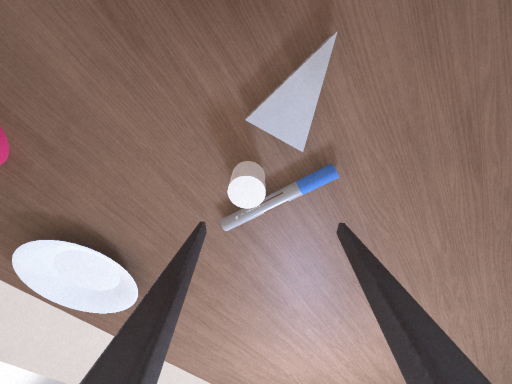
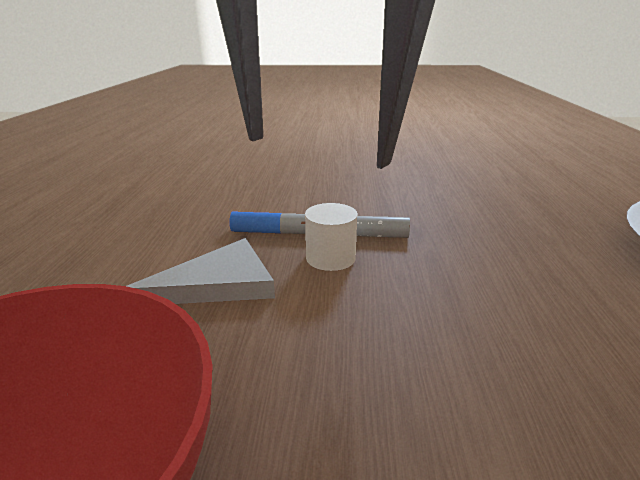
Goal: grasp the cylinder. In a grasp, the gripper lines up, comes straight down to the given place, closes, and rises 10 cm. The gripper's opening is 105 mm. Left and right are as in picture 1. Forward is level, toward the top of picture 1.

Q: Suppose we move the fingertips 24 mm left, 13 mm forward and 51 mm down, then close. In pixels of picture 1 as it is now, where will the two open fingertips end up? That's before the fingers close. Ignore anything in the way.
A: [191, 182] and [297, 183]

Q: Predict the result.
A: It's held firmly, and lifts cleanly.
